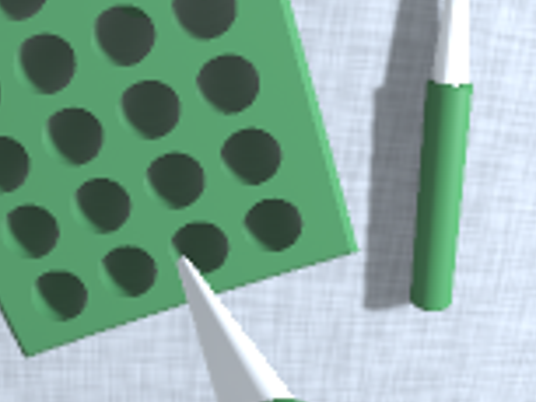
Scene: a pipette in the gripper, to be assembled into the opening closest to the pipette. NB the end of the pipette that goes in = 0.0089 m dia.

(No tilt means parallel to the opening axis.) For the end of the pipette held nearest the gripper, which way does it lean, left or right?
right

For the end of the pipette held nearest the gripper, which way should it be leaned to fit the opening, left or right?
left

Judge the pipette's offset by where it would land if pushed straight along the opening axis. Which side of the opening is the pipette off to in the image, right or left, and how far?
Right, 2 mm

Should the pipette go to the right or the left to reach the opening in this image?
The left

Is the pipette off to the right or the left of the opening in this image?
The right

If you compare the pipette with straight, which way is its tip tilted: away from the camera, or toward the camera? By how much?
Away from the camera, 3 degrees

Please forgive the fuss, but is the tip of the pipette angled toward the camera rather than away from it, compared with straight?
No

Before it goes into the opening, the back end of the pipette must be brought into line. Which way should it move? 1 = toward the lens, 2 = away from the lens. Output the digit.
2
